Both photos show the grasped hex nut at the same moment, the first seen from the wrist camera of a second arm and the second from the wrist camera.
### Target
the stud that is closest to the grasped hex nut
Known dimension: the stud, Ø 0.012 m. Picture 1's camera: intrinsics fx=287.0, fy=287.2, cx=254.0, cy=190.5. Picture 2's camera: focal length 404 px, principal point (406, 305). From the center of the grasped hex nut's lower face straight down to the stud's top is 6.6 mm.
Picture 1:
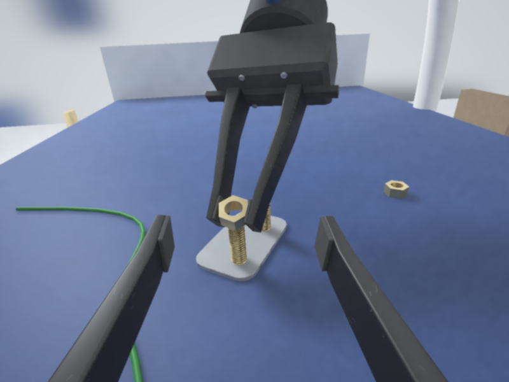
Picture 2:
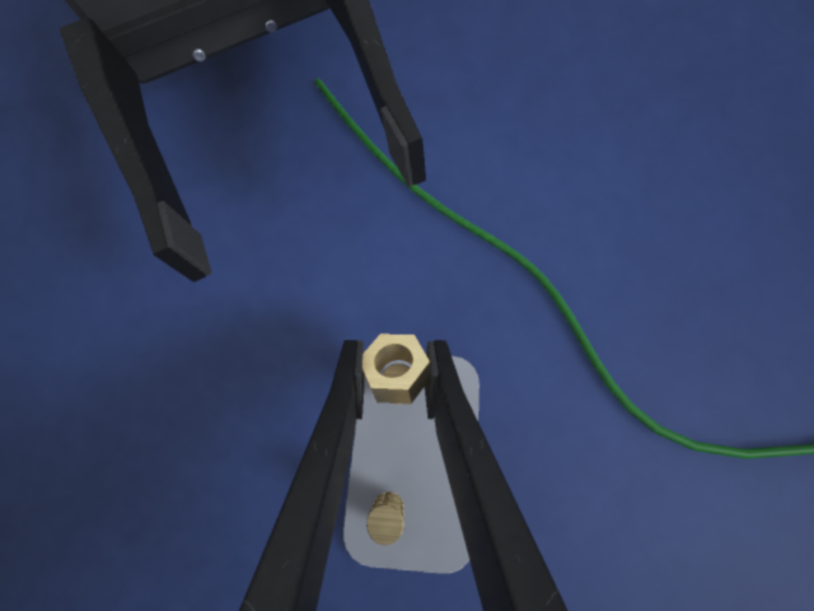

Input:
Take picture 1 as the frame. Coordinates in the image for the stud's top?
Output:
(236, 225)

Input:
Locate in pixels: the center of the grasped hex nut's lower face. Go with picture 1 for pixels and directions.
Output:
(235, 217)

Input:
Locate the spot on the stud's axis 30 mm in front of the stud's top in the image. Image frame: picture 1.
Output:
(232, 186)

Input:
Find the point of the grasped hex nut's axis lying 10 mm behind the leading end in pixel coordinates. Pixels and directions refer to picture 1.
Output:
(233, 208)

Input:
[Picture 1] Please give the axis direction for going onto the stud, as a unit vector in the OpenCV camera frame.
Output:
[0.04, 0.88, 0.47]

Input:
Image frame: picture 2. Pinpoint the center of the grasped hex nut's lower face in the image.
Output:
(397, 376)

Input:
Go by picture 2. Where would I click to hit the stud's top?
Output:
(398, 379)

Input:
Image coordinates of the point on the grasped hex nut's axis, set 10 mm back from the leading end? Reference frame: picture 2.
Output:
(393, 360)

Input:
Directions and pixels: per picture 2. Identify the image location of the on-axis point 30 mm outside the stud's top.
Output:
(396, 364)

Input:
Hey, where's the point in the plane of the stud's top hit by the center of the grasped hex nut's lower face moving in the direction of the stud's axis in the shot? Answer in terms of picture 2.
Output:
(398, 379)

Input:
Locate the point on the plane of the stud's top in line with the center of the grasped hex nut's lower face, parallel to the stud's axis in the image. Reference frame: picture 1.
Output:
(236, 225)

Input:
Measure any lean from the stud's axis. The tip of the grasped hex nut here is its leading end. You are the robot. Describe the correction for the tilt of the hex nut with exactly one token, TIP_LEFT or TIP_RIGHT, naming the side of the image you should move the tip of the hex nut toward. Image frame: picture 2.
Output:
TIP_LEFT

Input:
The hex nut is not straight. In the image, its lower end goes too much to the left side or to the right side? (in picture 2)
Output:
right

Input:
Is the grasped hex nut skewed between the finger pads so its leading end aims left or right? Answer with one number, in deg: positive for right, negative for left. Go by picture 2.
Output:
9.3

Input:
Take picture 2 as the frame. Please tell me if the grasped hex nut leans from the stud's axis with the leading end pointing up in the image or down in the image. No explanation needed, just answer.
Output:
Down

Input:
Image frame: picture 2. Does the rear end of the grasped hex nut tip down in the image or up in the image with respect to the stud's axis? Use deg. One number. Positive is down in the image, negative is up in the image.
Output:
-20.7
